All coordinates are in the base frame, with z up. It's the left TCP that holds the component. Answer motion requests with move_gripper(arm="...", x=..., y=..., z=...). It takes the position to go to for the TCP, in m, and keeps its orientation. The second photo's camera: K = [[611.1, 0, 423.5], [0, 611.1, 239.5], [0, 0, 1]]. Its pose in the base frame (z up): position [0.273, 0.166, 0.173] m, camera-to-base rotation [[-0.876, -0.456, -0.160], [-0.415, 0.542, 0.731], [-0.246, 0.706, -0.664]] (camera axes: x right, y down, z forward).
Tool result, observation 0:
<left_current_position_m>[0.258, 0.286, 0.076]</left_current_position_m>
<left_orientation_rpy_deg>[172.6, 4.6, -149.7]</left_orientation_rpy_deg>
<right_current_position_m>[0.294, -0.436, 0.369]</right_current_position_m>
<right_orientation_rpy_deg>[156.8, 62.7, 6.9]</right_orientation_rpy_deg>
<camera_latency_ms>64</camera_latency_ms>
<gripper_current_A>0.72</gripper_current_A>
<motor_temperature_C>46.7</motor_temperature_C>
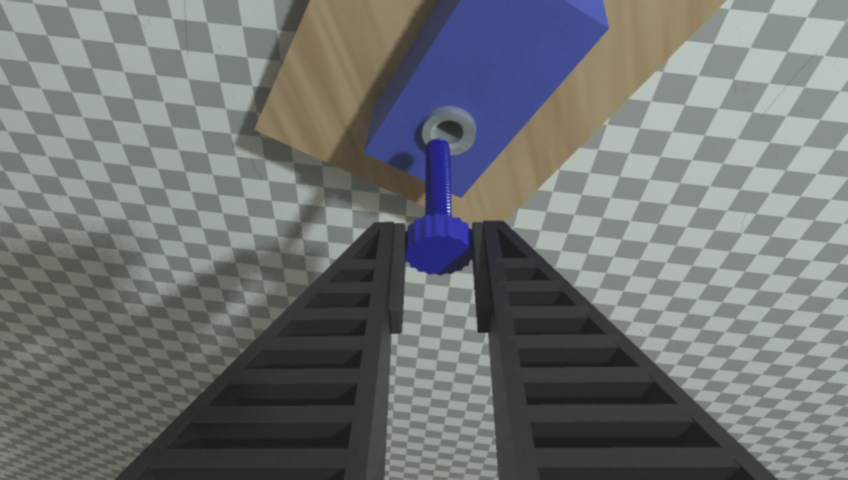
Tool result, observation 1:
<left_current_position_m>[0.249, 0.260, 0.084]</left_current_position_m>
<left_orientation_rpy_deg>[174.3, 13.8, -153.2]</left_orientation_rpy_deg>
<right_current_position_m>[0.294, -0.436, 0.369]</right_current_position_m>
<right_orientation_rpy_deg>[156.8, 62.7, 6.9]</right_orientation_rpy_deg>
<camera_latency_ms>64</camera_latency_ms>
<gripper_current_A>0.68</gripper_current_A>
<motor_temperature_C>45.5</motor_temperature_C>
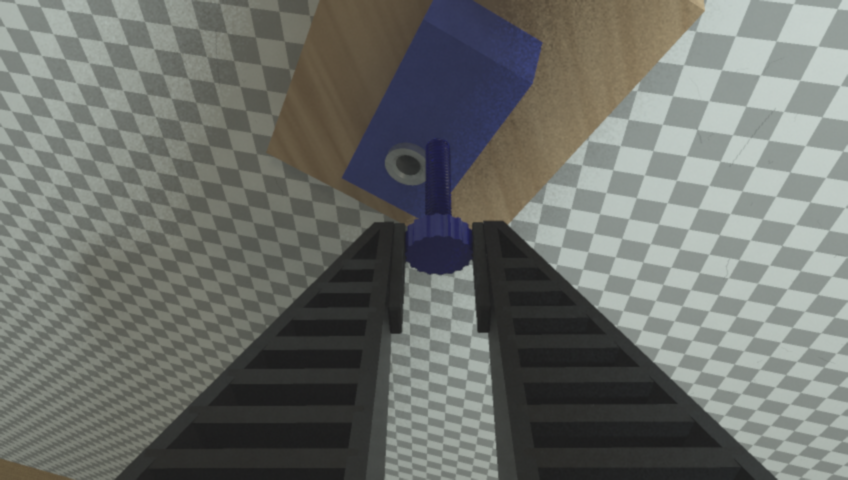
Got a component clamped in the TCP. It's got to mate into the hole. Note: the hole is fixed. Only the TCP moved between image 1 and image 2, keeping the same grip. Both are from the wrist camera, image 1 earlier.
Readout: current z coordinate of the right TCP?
0.369
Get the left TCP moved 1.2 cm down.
move_gripper(arm="left", x=0.249, y=0.260, z=0.072)
